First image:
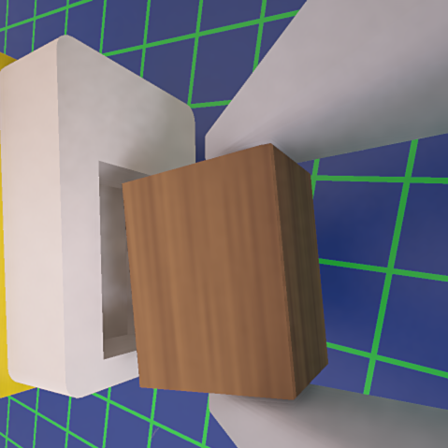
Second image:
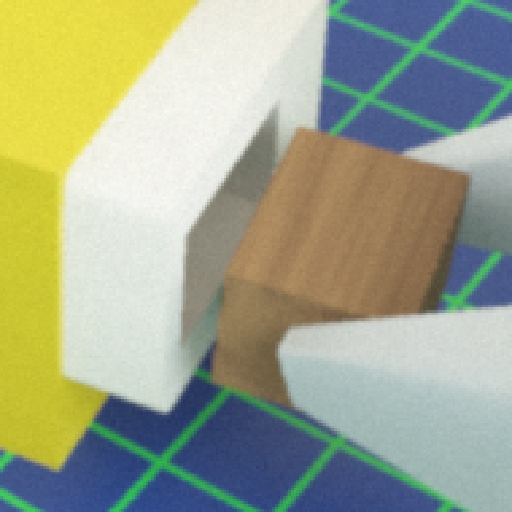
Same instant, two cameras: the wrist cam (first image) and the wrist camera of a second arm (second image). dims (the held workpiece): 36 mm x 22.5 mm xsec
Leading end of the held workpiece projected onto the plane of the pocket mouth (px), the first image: (142, 282)
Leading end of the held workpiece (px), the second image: (254, 251)
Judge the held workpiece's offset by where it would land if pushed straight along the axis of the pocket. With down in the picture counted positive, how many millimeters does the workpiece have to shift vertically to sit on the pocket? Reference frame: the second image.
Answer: -3 mm
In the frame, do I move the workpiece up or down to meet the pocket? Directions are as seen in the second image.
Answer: up
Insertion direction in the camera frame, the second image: [-0.88, -0.27, 0.39]
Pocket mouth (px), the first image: (141, 261)
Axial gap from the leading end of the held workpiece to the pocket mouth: 6 mm
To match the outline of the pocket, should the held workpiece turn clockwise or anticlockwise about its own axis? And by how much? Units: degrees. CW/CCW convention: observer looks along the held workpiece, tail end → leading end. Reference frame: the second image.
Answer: 0.0°
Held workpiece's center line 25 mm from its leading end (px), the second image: (415, 299)
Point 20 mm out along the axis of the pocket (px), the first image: (227, 258)
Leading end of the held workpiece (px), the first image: (164, 282)
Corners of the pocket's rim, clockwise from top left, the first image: (98, 160), (171, 181), (174, 339), (103, 359)
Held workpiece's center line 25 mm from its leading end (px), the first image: (289, 270)
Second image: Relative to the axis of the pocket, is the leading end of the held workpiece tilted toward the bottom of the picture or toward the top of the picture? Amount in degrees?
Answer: Down, 1.3°
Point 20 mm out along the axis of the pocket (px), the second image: (353, 260)
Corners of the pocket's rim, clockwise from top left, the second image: (280, 96), (271, 208), (179, 350), (184, 235)
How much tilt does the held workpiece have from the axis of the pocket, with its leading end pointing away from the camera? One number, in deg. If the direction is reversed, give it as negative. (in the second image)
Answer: -5.5
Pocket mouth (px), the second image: (230, 221)
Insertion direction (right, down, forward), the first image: [-0.81, -0.01, 0.59]
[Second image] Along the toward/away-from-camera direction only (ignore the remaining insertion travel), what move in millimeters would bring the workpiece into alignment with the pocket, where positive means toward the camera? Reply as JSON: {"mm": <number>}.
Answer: {"mm": -3}
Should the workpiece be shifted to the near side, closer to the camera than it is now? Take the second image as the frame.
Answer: No
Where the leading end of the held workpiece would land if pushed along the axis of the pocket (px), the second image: (219, 239)
